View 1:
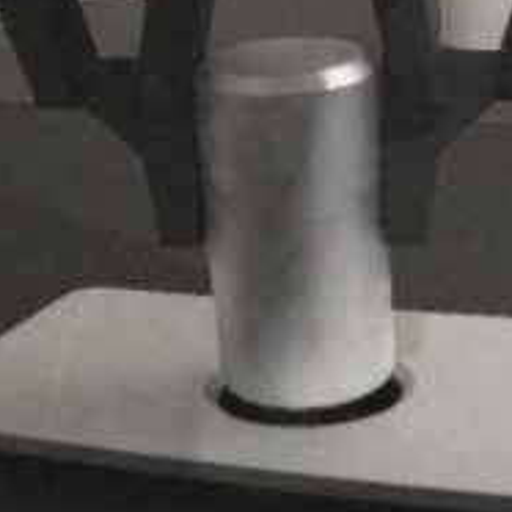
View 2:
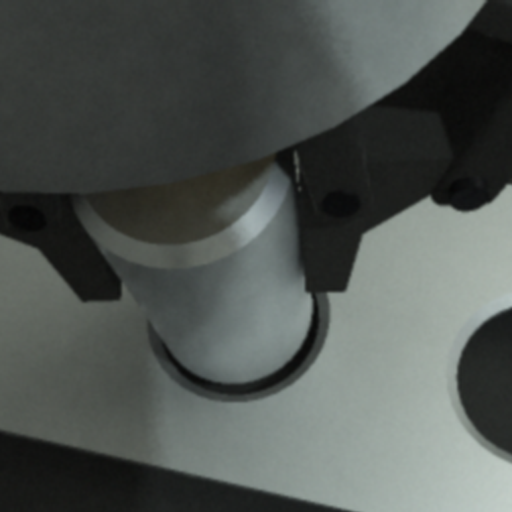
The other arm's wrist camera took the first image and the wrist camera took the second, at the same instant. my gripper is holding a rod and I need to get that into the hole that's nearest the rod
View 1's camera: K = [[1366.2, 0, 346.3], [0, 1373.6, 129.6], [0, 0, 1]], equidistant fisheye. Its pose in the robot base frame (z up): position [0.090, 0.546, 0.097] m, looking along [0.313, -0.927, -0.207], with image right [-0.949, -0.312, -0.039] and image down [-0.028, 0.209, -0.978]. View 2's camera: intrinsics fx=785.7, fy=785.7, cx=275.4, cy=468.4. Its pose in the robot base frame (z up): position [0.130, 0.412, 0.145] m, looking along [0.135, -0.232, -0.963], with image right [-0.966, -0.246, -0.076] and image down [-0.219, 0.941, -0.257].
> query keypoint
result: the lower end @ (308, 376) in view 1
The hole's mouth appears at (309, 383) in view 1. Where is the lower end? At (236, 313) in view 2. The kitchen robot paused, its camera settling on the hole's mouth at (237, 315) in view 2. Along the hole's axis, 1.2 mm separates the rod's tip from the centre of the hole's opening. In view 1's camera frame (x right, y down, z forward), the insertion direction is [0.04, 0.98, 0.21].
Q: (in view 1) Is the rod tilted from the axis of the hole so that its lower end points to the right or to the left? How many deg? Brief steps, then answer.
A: Lower end at (308, 376)
50 mm back along its center line: (286, 76)
If it were straight, that would be at (293, 69)
The difference has a component of 7.3 px to the left
At about 6.62 px/mm, that's 7.3 / 6.62 = 1.1 mm
Its back end leans asin(1.1 / 50) = 1° that way, so its lower end points to the right
Answer: 1° right

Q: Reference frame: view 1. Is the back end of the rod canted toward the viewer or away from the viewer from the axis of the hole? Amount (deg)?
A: 5° toward

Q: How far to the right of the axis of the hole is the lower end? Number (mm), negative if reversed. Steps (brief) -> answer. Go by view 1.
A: Lower end at (308, 376), hole at (309, 383)
Gap along the axis ≈ 1.2 mm
Pushed straight in, it lands at (308, 384)
Its miss has a component of 0.7 px to the left
Scale that way ≈ 6.17 px/mm
Offset = 0.7 / 6.17 = 0.1 mm
Answer: -0.1

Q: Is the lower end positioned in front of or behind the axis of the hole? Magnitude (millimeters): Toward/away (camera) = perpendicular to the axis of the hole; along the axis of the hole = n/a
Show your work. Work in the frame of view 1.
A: View 1: lower end at (308, 376), hole at (309, 383)
View 2: lower end at (236, 313), hole at (237, 315)
Let g be the gap along the axis, d the offset away from view 1's camera, and s the offset to the right in view 1
s ≈ -0.1 mm
In view 1 it looks 1.1 mm out along the axis: 0.92 g + 0.38 d = 1.1
In view 2 it looks 0.5 mm out along the axis: 0.45 g + 0.88 d - 0.13 s = 0.5
Solving: g = 1.2 mm, d = -0.1 mm
Answer: 0.1 mm in front

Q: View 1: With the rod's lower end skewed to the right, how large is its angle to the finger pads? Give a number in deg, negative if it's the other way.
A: 1
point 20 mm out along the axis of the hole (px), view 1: (303, 266)
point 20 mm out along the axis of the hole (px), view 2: (222, 260)
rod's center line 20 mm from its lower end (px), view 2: (219, 267)
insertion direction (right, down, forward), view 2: [0.08, 0.26, 0.96]
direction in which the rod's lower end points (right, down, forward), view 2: [0.09, 0.17, 0.98]
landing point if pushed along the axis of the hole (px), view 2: (237, 316)

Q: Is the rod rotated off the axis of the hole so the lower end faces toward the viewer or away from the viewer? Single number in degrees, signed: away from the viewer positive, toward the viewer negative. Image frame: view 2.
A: 5

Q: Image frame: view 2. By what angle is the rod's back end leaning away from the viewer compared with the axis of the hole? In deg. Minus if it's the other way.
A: -5

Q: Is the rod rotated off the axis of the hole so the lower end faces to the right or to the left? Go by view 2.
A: right
